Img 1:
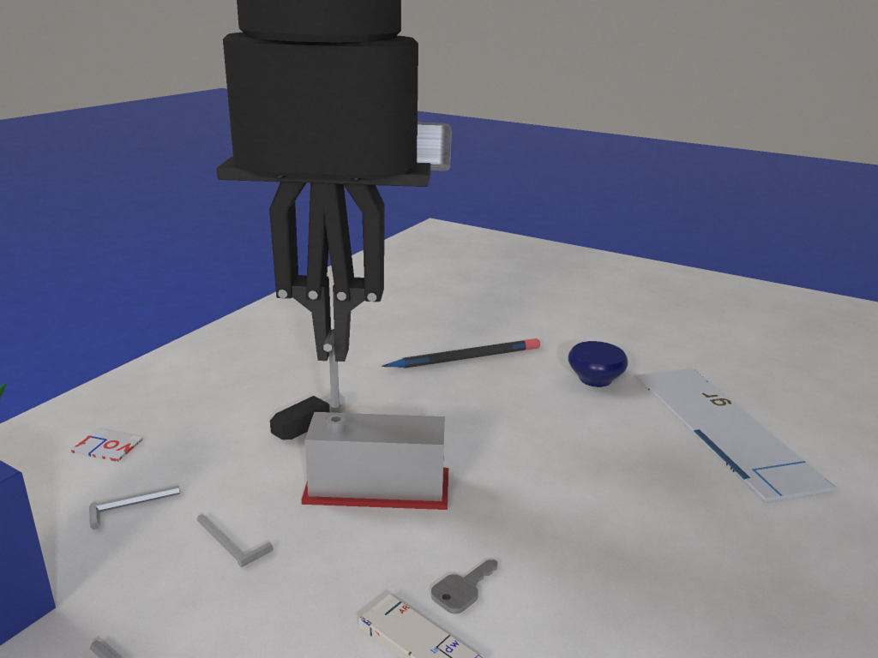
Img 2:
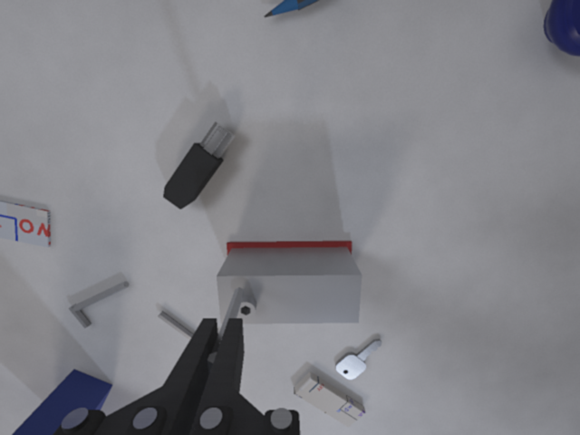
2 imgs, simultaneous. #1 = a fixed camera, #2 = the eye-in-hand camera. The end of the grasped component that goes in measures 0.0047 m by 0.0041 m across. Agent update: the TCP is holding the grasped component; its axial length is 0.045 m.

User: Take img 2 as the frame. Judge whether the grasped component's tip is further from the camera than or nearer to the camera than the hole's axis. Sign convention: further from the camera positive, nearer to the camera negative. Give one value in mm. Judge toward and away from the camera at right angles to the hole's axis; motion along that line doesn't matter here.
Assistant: -10
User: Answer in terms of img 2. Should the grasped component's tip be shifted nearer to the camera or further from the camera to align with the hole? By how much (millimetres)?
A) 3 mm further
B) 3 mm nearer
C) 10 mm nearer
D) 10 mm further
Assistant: D
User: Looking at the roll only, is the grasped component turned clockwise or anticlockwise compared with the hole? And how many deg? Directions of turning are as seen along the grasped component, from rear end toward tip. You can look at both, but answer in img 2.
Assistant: Unclear from this view: somewhere between 15° clockwise and 14° anticlockwise. I'd look again from closer, or from another side.
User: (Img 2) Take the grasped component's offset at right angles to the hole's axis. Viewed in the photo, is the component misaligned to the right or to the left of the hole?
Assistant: Left
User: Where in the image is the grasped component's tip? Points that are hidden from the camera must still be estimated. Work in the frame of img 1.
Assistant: (335, 406)
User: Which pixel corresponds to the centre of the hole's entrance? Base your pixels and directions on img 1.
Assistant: (335, 419)
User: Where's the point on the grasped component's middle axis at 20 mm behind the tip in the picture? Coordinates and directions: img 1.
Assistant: (334, 373)
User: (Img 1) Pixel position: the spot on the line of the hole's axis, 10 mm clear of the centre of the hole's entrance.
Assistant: (335, 402)
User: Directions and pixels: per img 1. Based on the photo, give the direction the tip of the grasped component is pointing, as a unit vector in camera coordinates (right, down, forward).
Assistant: [-0.02, 0.91, 0.42]
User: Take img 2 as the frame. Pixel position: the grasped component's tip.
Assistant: (239, 291)
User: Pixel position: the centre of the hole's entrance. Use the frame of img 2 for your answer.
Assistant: (245, 310)
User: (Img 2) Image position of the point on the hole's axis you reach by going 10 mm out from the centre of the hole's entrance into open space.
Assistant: (242, 324)
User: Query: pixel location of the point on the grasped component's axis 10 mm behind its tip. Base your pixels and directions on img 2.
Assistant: (235, 303)
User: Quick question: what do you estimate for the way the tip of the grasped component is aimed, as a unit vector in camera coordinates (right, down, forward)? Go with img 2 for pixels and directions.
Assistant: [0.00, -0.28, 0.96]
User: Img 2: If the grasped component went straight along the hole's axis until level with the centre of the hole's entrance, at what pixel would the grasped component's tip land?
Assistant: (240, 289)
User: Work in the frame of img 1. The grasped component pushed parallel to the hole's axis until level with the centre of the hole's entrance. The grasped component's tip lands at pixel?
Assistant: (335, 407)
